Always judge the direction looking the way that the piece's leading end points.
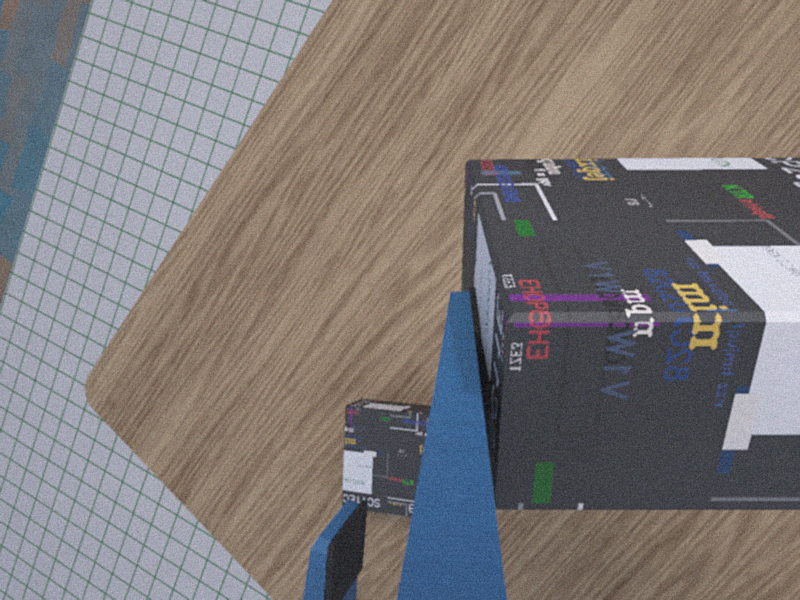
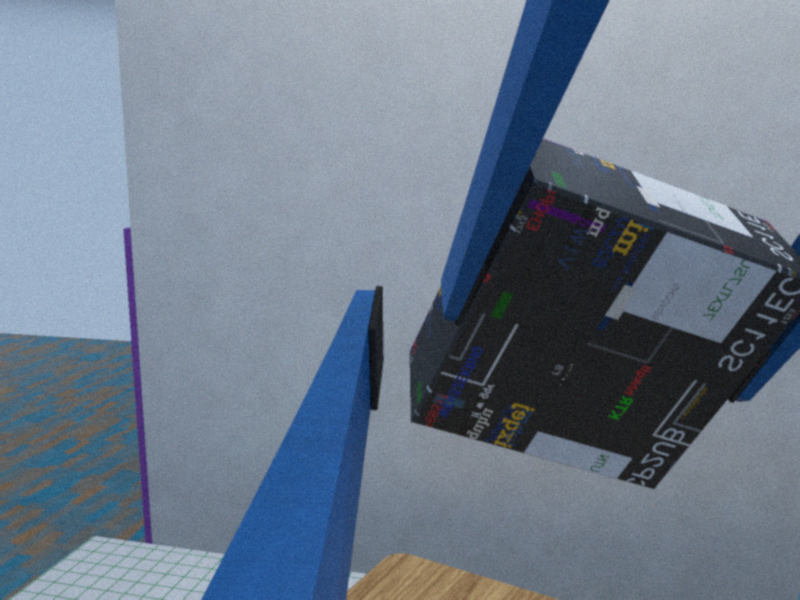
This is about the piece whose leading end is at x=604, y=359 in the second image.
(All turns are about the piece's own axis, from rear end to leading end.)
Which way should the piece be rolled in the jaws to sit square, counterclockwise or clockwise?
Clockwise
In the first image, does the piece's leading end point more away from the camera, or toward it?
Away
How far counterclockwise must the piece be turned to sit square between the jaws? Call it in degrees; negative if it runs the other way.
-1.9
